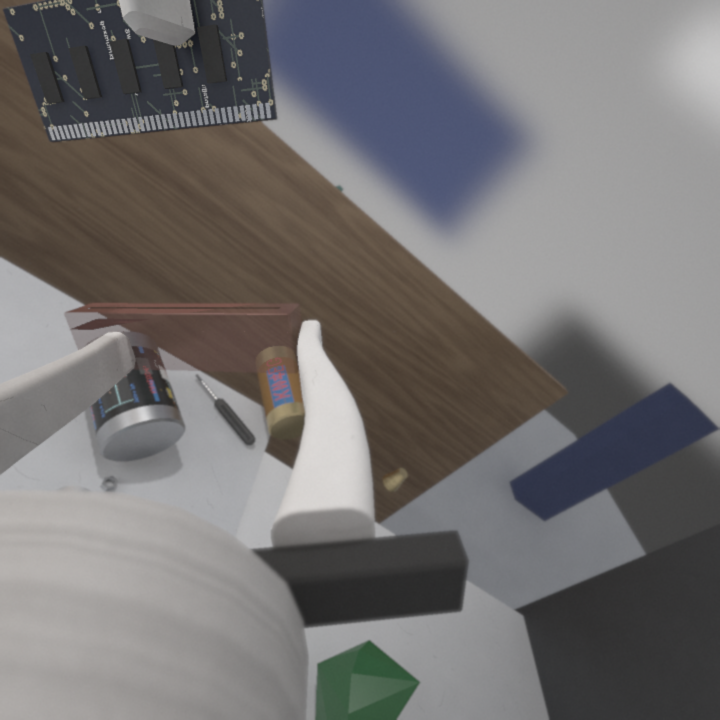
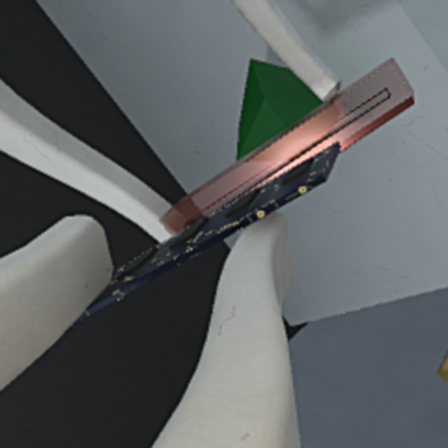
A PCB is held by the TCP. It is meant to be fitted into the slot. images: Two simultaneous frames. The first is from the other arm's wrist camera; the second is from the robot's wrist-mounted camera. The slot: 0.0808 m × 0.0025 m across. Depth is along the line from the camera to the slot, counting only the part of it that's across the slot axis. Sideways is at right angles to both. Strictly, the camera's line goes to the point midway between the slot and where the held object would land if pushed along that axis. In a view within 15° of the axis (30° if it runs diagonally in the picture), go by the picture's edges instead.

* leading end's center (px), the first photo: (156, 131)
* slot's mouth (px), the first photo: (181, 307)
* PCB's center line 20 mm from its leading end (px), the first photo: (136, 50)
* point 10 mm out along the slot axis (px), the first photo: (174, 282)
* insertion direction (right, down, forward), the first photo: [0.04, 0.91, 0.42]
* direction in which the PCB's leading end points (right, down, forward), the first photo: [0.05, 0.91, 0.42]
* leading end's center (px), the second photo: (199, 224)
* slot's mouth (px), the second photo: (283, 163)
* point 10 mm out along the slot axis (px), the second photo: (277, 170)
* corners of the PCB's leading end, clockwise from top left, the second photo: (71, 294), (331, 144), (335, 150), (76, 299)
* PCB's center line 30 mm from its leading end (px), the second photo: (157, 269)
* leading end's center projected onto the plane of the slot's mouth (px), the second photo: (251, 168)
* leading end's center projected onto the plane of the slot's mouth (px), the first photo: (198, 311)
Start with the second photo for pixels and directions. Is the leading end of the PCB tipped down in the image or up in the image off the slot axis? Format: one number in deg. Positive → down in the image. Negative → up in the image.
1
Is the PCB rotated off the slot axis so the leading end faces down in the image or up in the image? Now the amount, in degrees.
down, 1°
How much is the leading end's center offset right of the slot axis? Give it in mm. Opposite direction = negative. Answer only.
-10
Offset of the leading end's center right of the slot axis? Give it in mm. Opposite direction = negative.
-10
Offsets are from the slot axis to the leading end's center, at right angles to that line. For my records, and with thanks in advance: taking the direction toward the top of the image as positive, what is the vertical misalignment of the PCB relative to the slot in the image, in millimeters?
-1 mm
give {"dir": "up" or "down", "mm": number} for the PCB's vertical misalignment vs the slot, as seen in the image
{"dir": "down", "mm": 1}
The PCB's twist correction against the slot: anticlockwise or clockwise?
The twist correction is anticlockwise.
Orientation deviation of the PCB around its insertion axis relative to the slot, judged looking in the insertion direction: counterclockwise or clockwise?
clockwise
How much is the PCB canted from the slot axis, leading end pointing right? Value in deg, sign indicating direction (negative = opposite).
-1
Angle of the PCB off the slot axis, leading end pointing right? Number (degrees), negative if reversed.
-1
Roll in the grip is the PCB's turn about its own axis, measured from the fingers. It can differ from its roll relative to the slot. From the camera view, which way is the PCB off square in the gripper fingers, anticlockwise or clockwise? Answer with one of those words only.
anticlockwise
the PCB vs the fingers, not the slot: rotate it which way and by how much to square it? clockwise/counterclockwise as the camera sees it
clockwise, 28°
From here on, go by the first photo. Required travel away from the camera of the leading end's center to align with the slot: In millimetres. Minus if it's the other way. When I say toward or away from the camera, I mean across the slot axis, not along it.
9
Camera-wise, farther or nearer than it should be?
Nearer
